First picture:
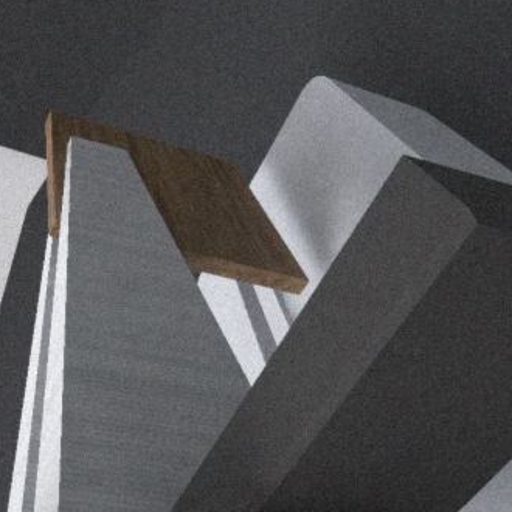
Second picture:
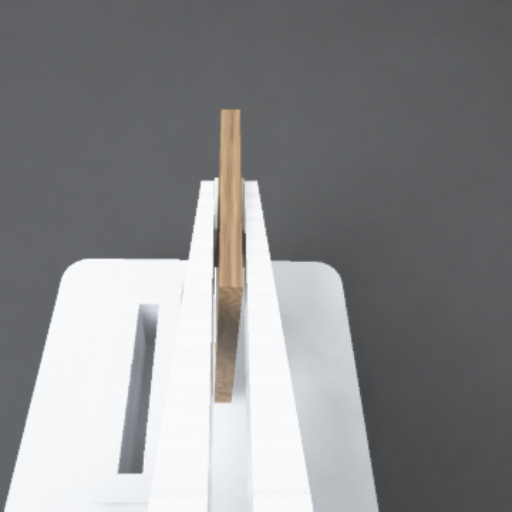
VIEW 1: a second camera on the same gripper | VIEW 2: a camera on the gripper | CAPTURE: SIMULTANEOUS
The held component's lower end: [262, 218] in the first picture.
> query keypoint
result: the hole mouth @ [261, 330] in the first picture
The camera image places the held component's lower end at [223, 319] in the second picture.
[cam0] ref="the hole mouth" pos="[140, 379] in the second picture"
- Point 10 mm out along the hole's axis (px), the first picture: [227, 320]
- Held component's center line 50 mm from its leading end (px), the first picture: [96, 174]
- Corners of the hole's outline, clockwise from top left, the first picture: [240, 254], [305, 419], [292, 437], [231, 269]
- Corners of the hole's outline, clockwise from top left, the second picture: [139, 302], [159, 303], [142, 473], [117, 473]
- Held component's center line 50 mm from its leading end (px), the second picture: [229, 220]
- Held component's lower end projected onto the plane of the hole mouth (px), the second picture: [223, 330]
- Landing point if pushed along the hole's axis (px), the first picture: [281, 224]
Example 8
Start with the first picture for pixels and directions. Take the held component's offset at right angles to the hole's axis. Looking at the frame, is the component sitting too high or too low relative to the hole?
Too high
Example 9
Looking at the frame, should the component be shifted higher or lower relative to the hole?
Lower
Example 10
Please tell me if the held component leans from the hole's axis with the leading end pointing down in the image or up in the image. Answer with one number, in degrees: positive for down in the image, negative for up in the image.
-2
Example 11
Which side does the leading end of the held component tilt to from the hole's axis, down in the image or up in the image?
Up
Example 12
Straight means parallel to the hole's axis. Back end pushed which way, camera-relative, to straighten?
Away from the camera.
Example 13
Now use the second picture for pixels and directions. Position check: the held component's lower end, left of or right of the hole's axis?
Right
